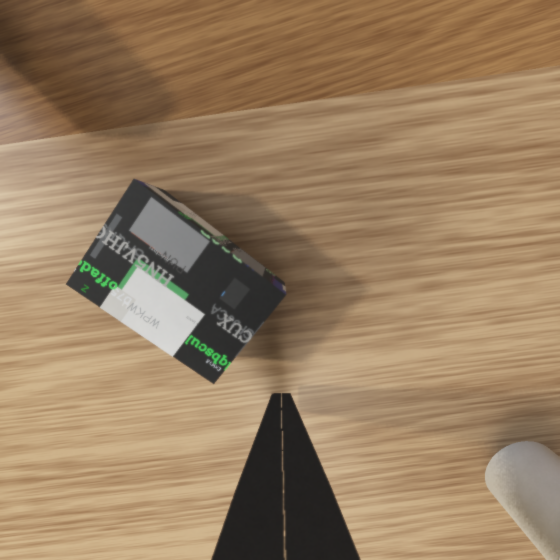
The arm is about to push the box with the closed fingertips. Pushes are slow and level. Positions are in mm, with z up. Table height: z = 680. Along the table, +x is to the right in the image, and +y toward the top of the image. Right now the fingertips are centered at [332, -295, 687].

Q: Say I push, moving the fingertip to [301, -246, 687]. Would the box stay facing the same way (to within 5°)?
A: Yes

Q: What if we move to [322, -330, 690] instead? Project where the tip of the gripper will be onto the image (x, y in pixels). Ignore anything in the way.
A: [260, 472]

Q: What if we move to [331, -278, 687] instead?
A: [277, 372]
